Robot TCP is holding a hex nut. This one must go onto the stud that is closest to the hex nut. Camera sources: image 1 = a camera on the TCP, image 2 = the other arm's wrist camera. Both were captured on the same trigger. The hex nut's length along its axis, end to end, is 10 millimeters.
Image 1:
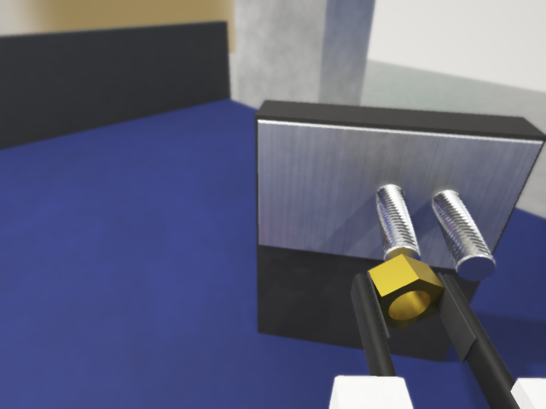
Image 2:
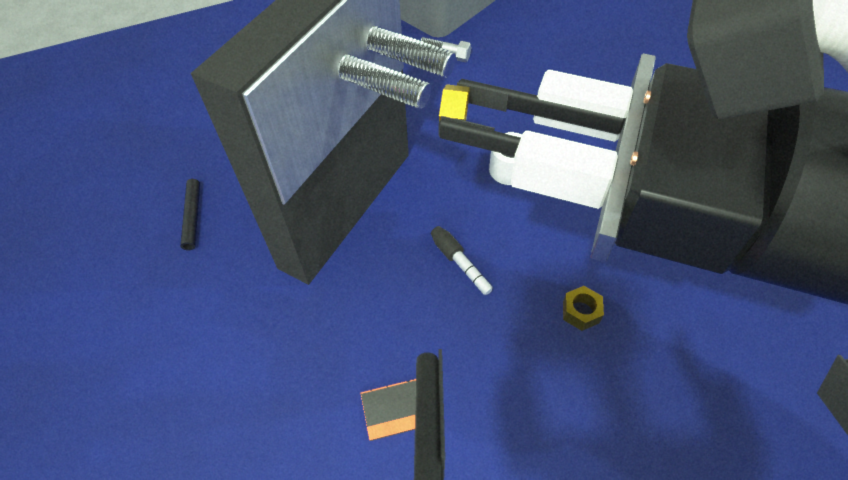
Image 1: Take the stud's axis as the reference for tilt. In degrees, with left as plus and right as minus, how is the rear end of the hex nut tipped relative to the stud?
-18°
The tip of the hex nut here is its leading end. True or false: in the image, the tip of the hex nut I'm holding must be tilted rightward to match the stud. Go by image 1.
True
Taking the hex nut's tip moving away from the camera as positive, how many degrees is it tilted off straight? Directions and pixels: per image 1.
-8°
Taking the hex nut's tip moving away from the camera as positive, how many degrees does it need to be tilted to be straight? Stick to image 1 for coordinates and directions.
8°
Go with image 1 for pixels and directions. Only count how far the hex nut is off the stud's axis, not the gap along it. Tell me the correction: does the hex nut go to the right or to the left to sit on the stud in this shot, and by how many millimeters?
To the right, 4 millimeters
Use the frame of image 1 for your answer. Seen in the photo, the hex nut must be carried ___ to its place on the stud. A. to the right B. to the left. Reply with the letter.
A
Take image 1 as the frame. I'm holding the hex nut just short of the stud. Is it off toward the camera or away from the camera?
It's off toward the camera.
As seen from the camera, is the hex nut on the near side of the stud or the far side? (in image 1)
near
